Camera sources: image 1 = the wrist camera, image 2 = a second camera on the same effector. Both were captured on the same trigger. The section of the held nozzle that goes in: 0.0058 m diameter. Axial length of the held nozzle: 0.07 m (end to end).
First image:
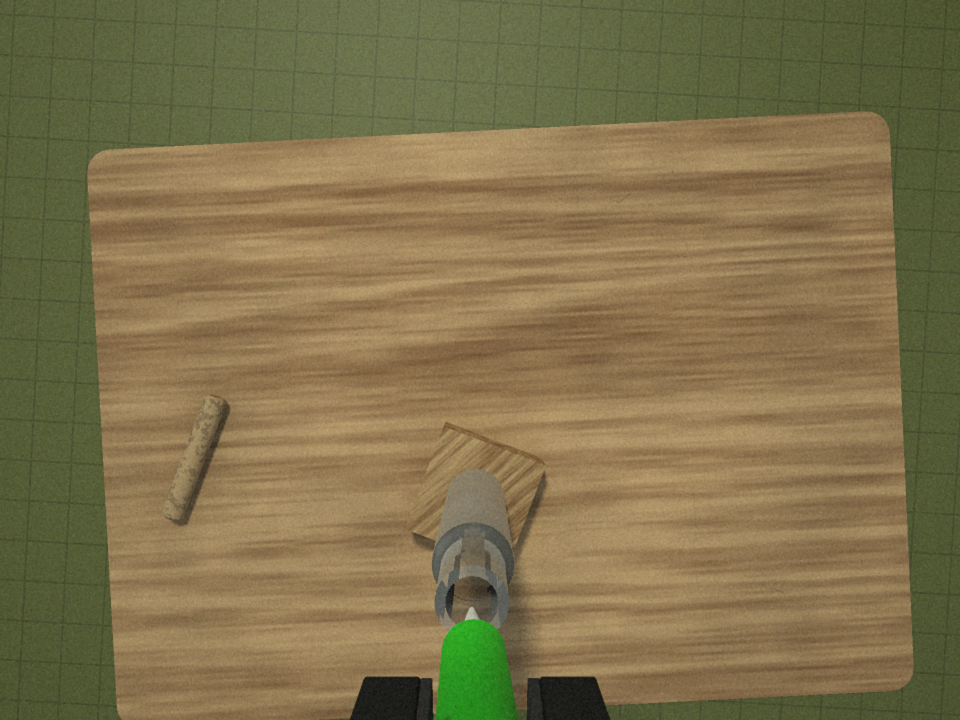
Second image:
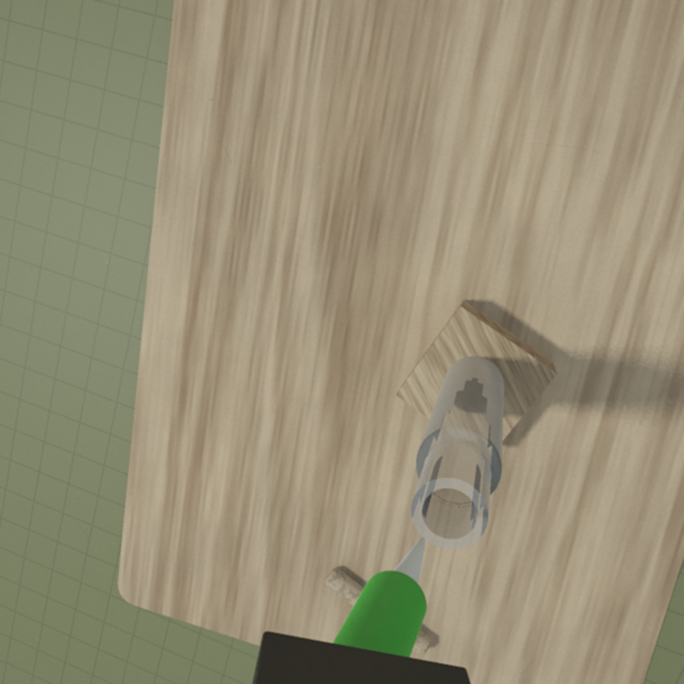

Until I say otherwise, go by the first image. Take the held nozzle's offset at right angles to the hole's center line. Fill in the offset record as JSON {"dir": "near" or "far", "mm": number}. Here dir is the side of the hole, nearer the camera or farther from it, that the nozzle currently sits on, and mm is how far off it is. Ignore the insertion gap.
{"dir": "near", "mm": 3.7}
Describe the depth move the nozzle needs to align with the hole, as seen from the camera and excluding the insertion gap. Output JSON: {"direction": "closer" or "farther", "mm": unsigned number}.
{"direction": "farther", "mm": 3.7}
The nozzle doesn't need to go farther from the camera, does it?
Yes, it does.
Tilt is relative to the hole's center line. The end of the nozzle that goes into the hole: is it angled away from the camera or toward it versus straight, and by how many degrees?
Away from the camera, 5°
